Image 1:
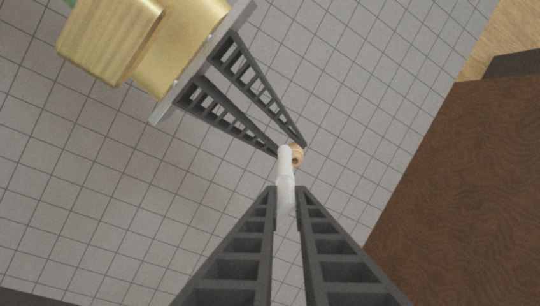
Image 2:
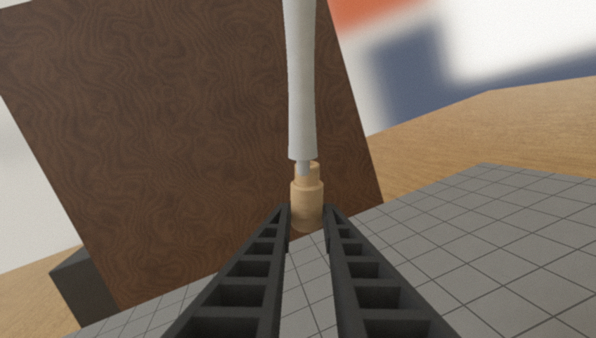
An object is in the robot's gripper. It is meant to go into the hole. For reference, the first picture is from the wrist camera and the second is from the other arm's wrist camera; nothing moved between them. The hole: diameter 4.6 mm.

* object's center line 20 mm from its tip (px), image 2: (301, 107)
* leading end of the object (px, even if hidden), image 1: (284, 148)
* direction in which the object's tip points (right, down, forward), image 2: [0.03, 0.94, 0.33]

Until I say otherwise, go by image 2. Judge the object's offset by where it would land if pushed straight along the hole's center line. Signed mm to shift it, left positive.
-1.2 mm

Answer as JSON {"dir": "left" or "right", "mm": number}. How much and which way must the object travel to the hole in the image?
{"dir": "right", "mm": 1.2}
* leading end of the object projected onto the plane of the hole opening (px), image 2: (303, 174)
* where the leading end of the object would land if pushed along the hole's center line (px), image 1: (284, 148)

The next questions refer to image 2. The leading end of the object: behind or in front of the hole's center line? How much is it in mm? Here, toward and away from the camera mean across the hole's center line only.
10.2 mm in front

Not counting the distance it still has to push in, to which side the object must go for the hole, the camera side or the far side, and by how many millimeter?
To the far side, 10.2 mm.
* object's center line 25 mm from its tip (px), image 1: (284, 163)
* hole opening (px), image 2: (307, 163)
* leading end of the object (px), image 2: (303, 174)
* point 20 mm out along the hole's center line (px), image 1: (295, 174)
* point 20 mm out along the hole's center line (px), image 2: (307, 103)

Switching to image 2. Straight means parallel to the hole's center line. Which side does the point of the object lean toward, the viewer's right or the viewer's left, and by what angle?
The viewer's right, 2°

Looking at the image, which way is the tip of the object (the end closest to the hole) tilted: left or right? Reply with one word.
right
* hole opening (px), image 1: (294, 161)

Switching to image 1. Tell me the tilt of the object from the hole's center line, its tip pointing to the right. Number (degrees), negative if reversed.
-2

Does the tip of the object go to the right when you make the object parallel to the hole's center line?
yes
